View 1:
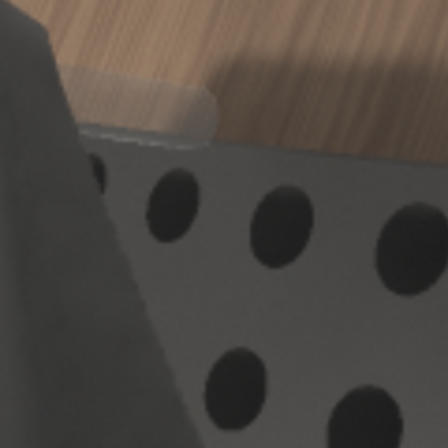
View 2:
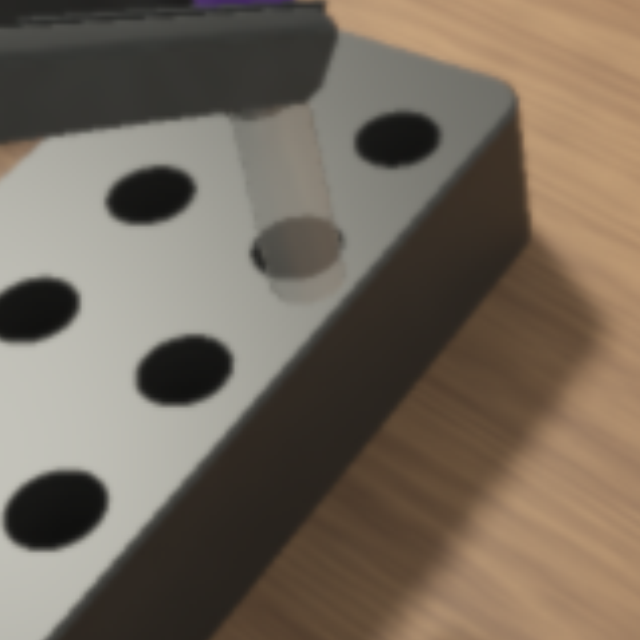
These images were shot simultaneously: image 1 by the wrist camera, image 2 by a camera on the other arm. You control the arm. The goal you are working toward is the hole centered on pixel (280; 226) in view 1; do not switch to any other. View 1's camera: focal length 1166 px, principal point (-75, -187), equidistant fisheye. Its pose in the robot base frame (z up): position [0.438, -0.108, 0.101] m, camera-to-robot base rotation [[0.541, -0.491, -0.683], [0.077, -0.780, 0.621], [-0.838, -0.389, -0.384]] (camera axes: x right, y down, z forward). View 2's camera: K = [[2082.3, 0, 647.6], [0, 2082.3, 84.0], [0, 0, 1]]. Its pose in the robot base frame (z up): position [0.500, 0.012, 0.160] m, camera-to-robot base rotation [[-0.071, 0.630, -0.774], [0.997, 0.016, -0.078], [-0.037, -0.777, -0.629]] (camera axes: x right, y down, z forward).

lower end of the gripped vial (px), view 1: (201, 119)
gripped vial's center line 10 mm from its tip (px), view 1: (139, 110)
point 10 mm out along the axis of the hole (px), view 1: (228, 212)
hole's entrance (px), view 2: (184, 370)
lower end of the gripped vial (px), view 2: (308, 284)
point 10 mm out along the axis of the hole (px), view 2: (168, 307)
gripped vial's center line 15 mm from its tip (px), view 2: (283, 171)
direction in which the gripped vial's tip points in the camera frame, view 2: [0.10, 0.86, 0.50]
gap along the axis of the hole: 9 mm
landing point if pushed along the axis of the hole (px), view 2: (320, 342)
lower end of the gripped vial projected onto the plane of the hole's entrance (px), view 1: (248, 135)
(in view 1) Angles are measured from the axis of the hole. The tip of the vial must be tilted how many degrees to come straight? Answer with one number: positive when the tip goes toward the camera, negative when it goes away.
-5.6°
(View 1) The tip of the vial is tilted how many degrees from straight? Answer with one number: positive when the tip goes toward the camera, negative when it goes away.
+5.6°
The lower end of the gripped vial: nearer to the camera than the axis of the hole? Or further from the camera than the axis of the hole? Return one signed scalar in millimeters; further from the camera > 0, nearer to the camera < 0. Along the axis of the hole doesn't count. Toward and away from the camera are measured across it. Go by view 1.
11
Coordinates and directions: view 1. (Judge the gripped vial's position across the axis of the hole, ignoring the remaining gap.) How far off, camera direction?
11 mm too far from the camera.
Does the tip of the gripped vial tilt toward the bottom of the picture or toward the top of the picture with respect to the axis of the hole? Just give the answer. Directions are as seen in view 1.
up
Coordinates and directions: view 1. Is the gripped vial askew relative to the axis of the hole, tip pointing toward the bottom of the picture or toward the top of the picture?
up
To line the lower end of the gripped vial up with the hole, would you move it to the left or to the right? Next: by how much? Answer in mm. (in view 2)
15 mm left
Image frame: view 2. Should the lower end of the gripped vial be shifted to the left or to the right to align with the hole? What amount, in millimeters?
15 mm left
